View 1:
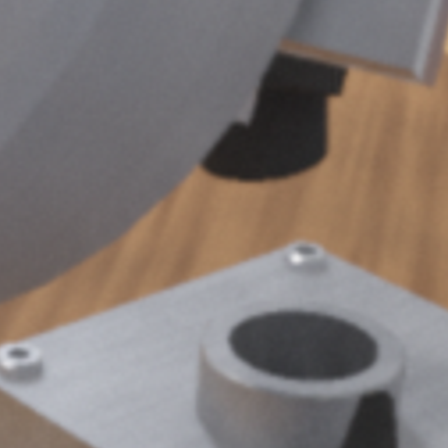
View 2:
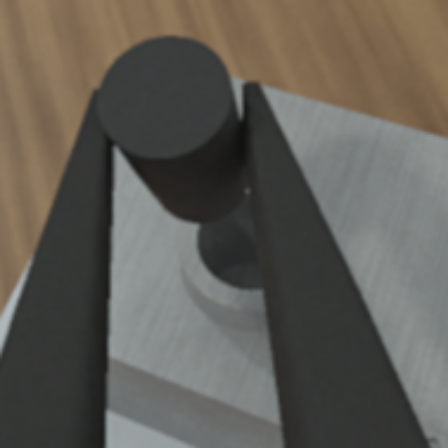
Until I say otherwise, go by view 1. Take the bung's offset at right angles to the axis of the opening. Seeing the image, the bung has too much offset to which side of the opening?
The left
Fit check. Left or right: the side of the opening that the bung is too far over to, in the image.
Left
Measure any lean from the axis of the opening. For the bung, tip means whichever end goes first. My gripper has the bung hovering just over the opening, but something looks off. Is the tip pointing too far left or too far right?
Too far right.
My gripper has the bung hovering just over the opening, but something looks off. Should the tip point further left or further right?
Further left.
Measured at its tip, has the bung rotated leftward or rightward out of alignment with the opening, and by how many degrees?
Rightward, 9°
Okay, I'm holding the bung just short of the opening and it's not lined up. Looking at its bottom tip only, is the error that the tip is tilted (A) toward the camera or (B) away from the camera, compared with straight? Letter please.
B
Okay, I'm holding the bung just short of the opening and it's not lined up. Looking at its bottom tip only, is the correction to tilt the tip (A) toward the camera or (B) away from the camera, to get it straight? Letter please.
A
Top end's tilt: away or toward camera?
toward
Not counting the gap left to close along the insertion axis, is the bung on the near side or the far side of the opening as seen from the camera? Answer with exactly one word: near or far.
far
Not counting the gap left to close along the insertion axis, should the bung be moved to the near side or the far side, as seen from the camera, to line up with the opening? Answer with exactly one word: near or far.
near
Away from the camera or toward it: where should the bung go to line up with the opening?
Toward it
